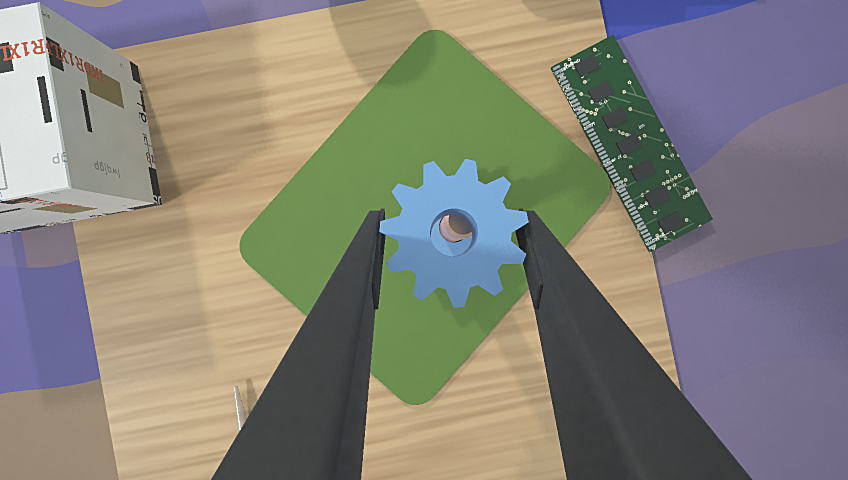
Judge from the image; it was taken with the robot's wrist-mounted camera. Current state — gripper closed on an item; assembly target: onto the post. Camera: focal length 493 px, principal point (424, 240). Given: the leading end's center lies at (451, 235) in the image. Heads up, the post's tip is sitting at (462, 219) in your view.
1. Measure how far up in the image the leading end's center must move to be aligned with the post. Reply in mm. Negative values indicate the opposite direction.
5.4

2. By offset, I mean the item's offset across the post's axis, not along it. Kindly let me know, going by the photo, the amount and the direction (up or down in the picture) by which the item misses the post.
Down, 5.4 mm

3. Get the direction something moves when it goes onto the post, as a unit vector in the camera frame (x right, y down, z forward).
[0.00, 0.02, 1.00]

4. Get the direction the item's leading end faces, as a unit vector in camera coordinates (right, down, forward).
[0.02, 0.03, 1.00]

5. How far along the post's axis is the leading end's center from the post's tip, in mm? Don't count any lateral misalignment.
Can't tell exactly when looking along the axis: roughly 1 to 18 mm. A side view would settle it.

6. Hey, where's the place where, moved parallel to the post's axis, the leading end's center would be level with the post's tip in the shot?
(450, 236)

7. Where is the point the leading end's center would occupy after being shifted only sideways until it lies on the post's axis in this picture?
(464, 218)

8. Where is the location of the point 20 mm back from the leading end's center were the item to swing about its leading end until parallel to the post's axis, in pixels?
(455, 233)
